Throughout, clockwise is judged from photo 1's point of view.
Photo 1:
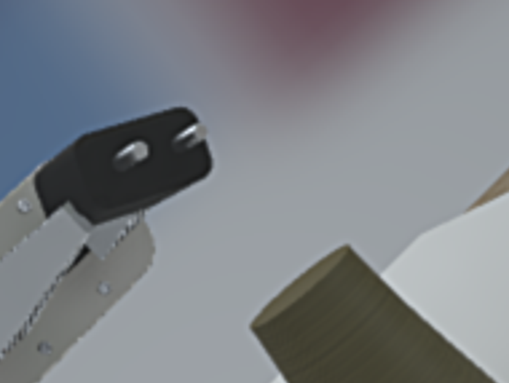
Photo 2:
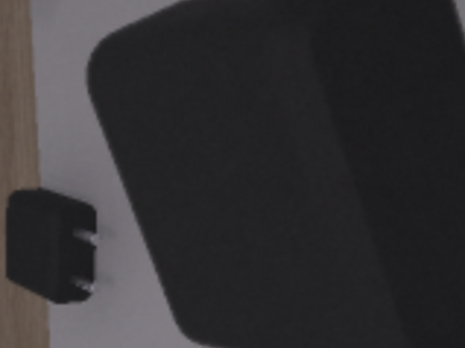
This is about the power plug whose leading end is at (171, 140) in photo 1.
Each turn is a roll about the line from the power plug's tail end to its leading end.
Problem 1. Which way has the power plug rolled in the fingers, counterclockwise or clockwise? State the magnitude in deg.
clockwise, 22.3°

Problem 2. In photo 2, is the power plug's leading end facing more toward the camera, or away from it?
away
